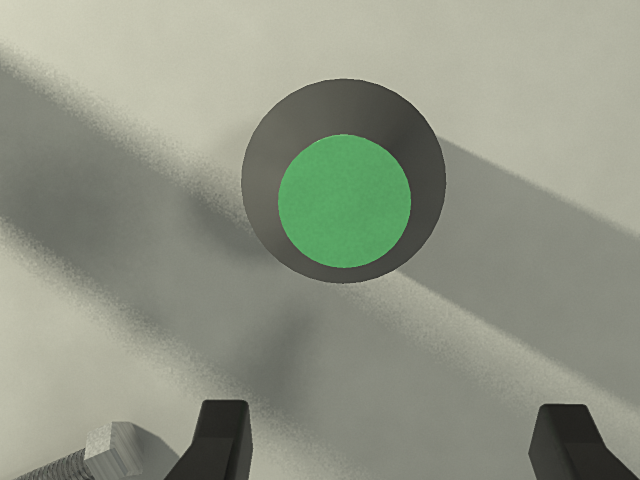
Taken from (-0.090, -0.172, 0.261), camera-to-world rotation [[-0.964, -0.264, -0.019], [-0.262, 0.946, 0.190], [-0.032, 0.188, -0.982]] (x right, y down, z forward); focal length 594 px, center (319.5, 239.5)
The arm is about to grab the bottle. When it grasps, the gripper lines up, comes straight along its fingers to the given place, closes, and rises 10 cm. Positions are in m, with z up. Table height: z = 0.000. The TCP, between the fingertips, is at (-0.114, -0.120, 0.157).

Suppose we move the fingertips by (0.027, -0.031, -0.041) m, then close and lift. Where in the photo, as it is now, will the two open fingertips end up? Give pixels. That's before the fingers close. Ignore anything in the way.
(200, 202) and (415, 203)

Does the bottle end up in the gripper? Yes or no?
Yes

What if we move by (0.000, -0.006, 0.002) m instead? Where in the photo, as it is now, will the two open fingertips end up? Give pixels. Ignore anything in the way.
(256, 404) and (546, 408)

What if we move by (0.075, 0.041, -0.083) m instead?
(44, 354) and (200, 355)

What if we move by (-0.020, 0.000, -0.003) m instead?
(350, 443) and (624, 447)
